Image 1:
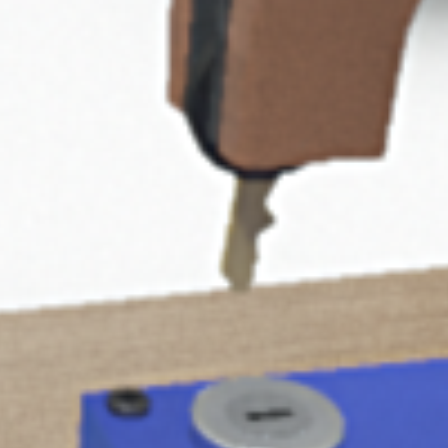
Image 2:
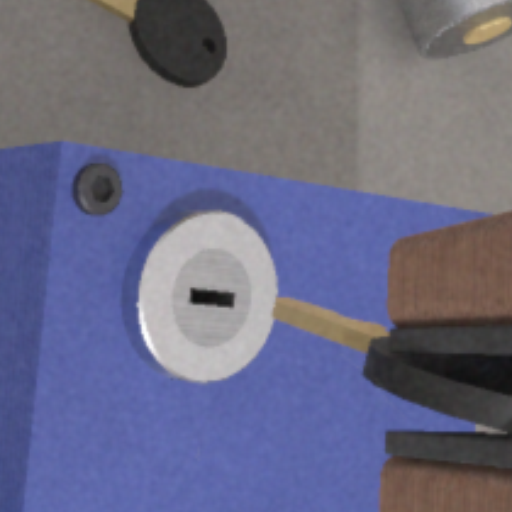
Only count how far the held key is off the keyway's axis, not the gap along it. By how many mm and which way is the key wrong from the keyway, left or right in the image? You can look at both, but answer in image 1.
7 mm left
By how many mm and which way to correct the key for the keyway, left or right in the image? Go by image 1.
7 mm right
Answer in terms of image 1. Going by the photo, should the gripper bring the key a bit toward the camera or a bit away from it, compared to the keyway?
A bit away from the camera, 3 mm.
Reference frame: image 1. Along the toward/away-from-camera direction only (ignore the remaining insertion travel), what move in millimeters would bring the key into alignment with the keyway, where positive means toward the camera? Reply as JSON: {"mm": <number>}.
{"mm": -3}
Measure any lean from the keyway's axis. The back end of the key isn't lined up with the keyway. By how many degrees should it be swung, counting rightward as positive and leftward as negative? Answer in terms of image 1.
-3°
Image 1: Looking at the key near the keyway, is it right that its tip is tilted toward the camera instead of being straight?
No
